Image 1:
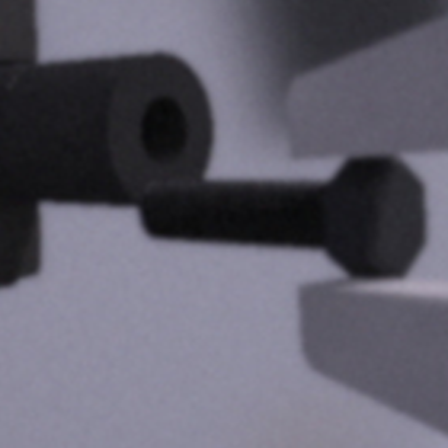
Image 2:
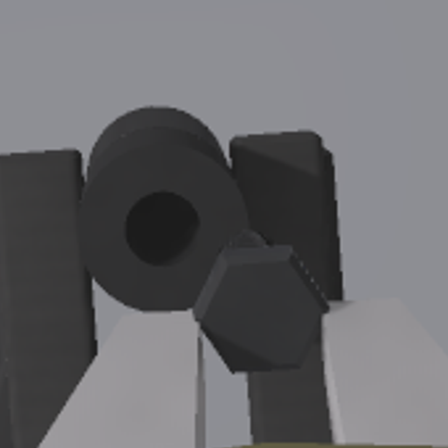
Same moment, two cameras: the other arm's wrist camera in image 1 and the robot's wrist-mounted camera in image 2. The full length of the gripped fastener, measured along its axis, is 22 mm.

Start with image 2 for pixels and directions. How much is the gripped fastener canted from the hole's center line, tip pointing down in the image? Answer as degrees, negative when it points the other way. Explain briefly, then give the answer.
Tip at (248, 261)
20 mm back along its center line: (261, 309)
If it were straight, that would be at (266, 309)
The difference has a component of 0.0 px down in the image
At about 14.95 px/mm, that's 0.0 / 14.95 = 0.0 mm
Its rear end leans asin(0.0 / 20) = 0° that way
Answer: 0

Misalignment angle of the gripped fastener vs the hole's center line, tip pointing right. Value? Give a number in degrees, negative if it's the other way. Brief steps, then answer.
Tip at (248, 261)
20 mm back along its center line: (261, 309)
If it were straight, that would be at (266, 309)
The difference has a component of 5.0 px left
At about 15.17 px/mm, that's 5.0 / 15.17 = 0.3 mm
Its rear end leans asin(0.3 / 20) = 1° that way, so its tip points right
Answer: 1

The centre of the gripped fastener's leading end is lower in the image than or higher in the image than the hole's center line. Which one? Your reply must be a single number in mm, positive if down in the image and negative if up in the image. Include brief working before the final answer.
Tip at (248, 261), hole at (162, 229)
Gap along the axis ≈ 1.6 mm
Pushed straight in, it lands at (247, 258)
Its miss has a component of 28.9 px down in the image
Scale that way ≈ 12.93 px/mm
Offset = 28.9 / 12.93 = 2.2 mm
Answer: 2.2

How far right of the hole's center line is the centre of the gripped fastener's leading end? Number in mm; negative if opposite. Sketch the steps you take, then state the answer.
Tip at (248, 261), hole at (162, 229)
Gap along the axis ≈ 1.6 mm
Pushed straight in, it lands at (247, 258)
Its miss has a component of 84.8 px right
Scale that way ≈ 13.07 px/mm
Offset = 84.8 / 13.07 = 6.5 mm
Answer: 6.5
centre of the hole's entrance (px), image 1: (164, 130)
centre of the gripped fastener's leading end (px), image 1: (157, 209)
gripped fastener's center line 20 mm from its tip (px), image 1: (381, 217)
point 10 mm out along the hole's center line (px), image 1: (262, 129)
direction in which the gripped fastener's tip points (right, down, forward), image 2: [0.04, -0.10, 0.99]
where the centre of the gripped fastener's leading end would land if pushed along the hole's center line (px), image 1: (143, 209)
